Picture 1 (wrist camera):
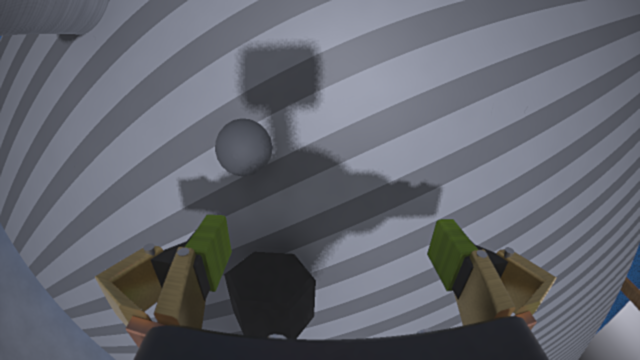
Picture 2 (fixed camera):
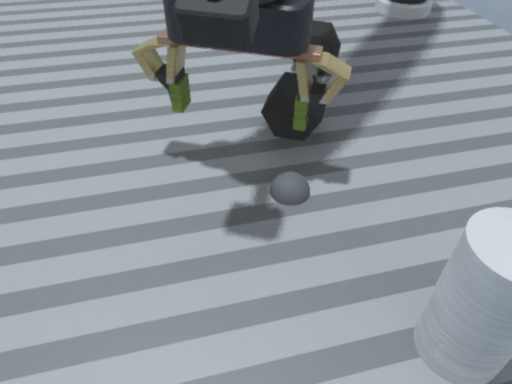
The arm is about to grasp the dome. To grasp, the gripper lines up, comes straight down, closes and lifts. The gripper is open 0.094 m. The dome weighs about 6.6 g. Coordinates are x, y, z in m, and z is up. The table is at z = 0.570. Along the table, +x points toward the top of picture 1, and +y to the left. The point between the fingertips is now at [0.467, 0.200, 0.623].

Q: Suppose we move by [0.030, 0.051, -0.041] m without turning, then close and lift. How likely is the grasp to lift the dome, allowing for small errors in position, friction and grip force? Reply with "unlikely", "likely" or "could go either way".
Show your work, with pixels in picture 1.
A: Open fingertips: [164, 149] and [321, 151]
Their height above the table: 0.012 m
Way in: clear.
The fingers overlap it by 0.005 m from their tips.
They meet a corner or a slope.
That's too steep for friction to hold.
Answer: unlikely

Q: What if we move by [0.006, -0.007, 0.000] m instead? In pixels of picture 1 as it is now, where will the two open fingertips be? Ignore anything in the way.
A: [242, 225] and [446, 227]

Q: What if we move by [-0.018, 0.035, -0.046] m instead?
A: [203, 216] and [346, 221]

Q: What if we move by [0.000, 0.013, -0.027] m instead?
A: [220, 206] and [392, 211]

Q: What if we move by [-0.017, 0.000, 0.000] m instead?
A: [235, 263] and [423, 264]
